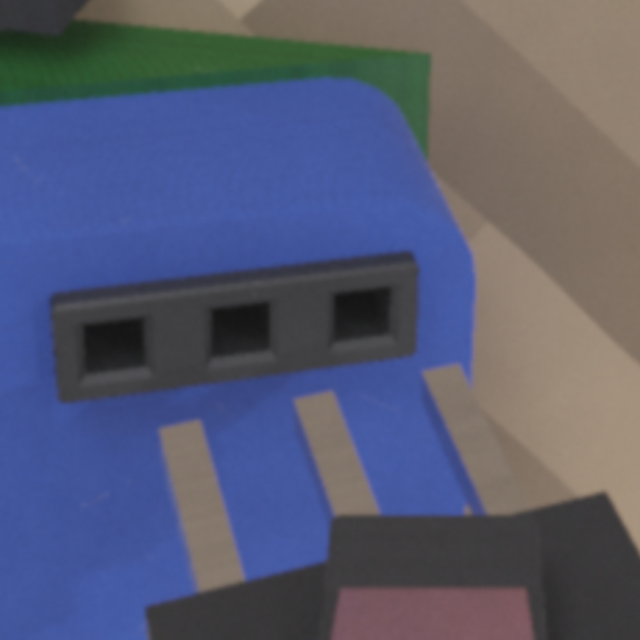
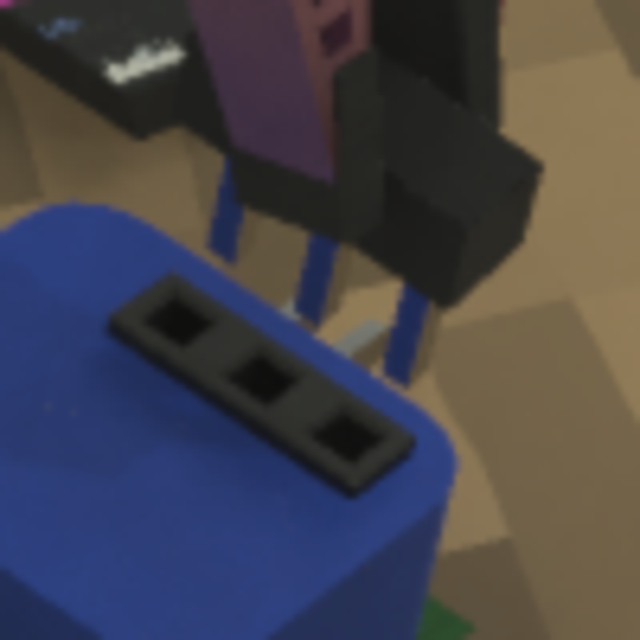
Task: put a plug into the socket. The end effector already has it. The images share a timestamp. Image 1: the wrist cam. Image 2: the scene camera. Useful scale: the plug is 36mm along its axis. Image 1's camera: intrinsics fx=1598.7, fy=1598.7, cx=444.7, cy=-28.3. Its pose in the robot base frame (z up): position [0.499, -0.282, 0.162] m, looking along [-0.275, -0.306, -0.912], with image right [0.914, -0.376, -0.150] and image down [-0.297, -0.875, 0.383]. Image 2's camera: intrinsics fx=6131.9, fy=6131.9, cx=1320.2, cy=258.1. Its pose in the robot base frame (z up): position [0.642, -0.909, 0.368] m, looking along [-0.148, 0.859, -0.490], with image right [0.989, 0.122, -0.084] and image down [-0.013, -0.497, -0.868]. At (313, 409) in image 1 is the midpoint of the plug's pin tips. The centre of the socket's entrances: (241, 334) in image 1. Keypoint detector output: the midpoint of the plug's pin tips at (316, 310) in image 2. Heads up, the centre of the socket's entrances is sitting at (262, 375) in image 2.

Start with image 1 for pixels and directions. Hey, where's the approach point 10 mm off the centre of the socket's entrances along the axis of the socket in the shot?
(257, 399)
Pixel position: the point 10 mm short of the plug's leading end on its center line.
(343, 492)
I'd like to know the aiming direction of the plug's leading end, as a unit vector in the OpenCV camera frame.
[-0.32, -0.47, 0.82]
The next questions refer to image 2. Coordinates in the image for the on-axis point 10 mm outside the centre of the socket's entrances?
(276, 310)
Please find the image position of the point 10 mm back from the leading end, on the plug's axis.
(330, 252)
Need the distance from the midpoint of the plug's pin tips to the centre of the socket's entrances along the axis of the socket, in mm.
13.1 mm
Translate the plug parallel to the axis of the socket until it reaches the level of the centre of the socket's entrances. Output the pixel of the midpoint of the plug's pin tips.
(297, 395)
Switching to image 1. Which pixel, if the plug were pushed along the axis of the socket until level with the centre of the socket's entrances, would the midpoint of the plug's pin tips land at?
(288, 325)
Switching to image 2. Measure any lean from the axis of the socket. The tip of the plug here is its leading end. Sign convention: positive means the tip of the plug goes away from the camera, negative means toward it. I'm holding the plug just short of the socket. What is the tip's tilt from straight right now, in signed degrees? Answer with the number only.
7
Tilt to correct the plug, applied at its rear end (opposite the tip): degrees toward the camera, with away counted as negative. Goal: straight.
-7°
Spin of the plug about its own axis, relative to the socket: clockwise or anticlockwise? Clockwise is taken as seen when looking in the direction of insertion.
Anticlockwise
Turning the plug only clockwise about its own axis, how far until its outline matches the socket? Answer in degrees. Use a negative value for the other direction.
2
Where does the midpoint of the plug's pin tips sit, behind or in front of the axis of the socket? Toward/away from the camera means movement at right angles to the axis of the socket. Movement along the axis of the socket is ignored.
In front
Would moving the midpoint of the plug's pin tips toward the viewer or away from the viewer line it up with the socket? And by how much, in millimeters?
Away, 2.0 mm
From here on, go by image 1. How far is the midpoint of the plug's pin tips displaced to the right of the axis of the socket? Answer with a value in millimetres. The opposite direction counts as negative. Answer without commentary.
4.6
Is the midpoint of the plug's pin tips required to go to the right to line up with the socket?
No
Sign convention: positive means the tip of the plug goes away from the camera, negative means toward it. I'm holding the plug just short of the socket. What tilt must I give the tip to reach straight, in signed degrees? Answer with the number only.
7
